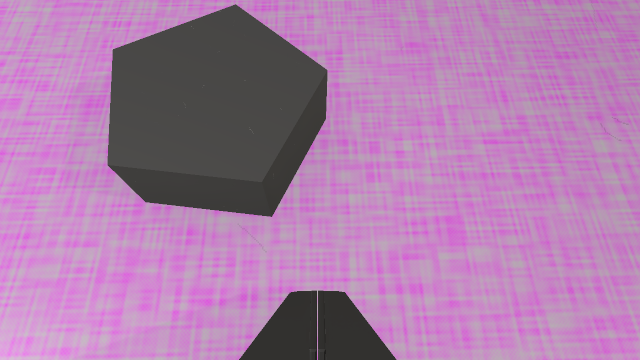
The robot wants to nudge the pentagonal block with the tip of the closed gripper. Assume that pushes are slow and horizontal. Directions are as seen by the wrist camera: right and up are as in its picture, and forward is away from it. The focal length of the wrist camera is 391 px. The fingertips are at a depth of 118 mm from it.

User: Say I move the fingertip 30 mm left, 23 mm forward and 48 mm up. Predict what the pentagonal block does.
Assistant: It slides along with almost no turn.

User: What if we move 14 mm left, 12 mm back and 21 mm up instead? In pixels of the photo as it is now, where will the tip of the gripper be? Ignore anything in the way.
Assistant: [265, 233]

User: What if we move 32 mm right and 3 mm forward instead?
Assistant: [420, 293]
